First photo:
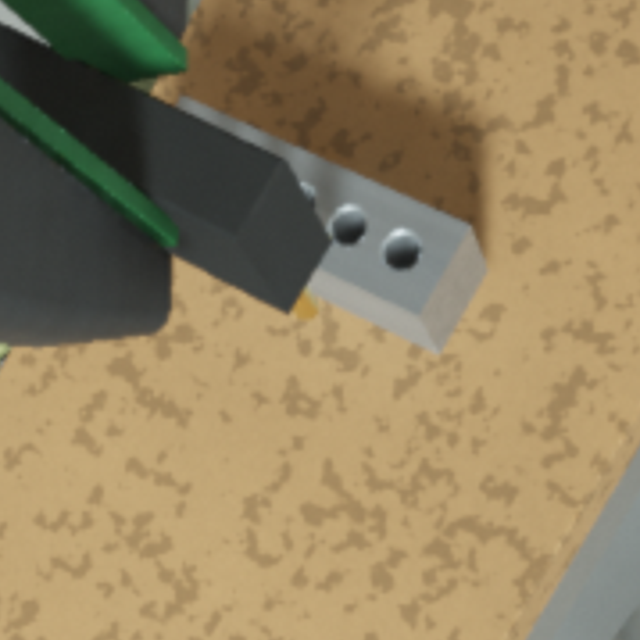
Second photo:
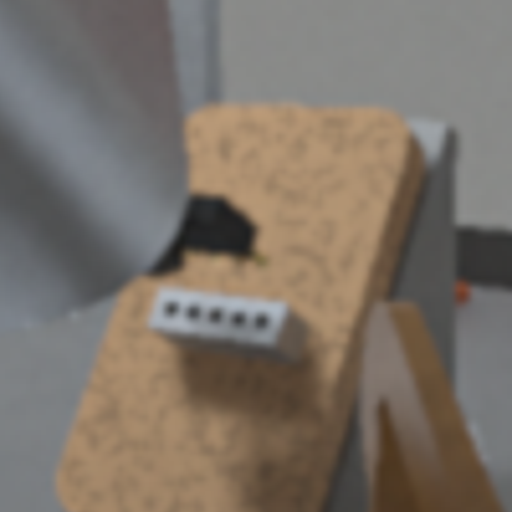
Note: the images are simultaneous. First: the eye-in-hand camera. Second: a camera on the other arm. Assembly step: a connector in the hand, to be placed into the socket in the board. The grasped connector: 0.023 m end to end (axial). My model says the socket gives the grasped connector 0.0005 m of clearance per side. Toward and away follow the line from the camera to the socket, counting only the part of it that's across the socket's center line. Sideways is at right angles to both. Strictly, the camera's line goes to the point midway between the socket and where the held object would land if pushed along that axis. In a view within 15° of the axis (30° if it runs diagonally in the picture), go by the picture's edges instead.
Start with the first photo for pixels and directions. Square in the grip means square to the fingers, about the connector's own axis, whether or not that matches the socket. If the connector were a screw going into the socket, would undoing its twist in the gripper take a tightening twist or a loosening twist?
It would take a loosening twist of 29 degrees.
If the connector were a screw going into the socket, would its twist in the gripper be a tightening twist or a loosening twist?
It would be a tightening twist of 29 degrees.
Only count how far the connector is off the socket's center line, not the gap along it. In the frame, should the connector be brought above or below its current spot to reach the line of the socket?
Above
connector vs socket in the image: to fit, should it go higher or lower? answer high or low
high
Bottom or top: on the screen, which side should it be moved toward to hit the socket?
top
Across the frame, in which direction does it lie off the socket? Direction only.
left
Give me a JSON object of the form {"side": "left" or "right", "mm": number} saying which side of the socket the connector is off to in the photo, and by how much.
{"side": "left", "mm": 5.9}
